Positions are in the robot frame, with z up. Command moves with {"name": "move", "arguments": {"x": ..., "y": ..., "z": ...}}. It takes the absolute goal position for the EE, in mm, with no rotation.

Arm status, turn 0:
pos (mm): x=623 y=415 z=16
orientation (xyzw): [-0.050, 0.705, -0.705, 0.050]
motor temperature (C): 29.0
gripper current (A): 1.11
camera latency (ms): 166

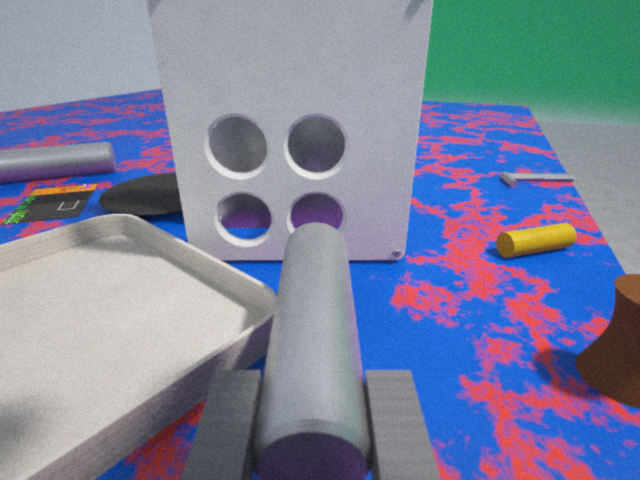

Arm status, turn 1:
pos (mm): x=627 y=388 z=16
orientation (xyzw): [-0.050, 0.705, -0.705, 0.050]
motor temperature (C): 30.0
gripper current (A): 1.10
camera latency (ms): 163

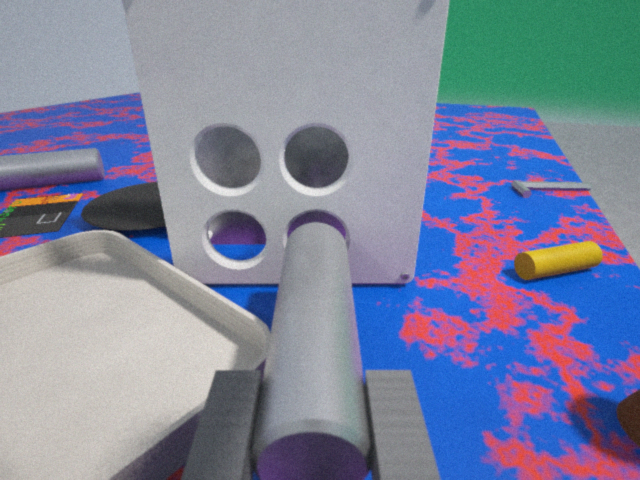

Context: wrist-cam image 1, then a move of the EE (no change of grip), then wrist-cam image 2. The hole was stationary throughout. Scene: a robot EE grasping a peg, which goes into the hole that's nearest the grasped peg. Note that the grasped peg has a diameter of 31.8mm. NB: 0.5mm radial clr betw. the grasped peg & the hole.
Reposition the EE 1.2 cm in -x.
{"name": "move", "arguments": {"x": 615, "y": 388, "z": 16}}
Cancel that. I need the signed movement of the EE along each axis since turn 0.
x=4 y=-27 z=0
